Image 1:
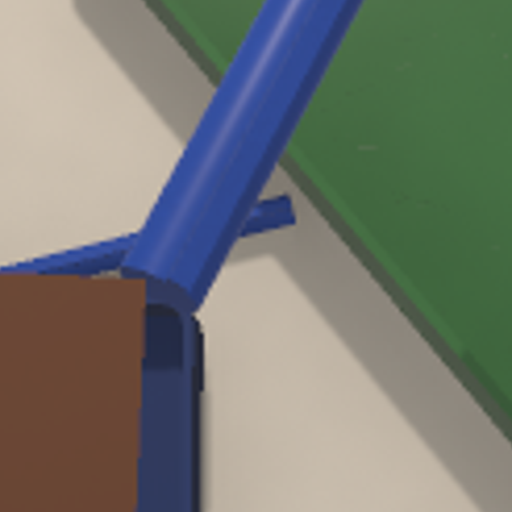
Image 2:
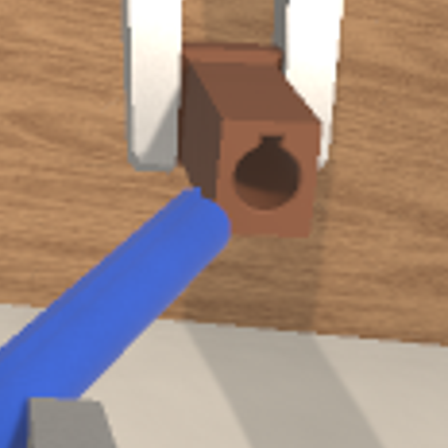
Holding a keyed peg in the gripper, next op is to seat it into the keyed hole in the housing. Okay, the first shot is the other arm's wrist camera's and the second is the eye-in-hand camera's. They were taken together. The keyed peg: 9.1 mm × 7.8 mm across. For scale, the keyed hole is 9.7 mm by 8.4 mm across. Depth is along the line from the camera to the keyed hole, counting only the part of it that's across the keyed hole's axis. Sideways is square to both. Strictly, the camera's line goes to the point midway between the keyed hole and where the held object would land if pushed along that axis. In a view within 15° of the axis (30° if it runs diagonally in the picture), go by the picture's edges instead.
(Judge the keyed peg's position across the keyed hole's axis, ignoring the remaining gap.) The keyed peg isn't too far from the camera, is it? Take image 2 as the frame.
Yes, it is.
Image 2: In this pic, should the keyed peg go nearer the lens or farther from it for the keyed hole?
Nearer
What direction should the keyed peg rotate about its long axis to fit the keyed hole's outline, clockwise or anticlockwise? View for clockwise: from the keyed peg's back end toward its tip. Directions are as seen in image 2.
Clockwise
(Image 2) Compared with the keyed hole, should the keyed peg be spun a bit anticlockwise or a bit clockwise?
clockwise
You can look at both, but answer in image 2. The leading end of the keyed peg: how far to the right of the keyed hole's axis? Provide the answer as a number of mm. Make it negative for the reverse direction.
-10
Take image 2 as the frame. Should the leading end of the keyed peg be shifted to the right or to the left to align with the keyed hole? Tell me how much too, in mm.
Right, 10 mm
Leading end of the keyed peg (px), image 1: [158, 290]
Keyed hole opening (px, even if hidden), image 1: [64, 295]
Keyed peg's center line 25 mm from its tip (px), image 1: [287, 50]
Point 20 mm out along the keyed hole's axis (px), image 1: [76, 65]
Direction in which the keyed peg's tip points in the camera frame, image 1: [-0.47, 0.87, -0.16]
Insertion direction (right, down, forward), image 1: [-0.05, 0.99, -0.16]
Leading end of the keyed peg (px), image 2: [200, 227]
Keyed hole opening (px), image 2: [266, 179]
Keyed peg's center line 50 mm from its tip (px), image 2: [44, 377]
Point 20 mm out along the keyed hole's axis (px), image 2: [297, 231]
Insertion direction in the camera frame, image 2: [0.03, -0.32, 0.95]
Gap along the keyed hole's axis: 2 mm
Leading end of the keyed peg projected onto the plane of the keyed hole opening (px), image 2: [198, 221]
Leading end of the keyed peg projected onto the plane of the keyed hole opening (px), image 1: [157, 314]
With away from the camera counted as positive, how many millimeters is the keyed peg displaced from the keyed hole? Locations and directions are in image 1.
6 mm
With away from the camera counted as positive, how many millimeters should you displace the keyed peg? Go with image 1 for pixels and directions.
-6 mm
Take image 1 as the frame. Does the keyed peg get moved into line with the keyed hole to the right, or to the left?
left
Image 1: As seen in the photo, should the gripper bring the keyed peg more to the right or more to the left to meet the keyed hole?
It should bring it more to the left.
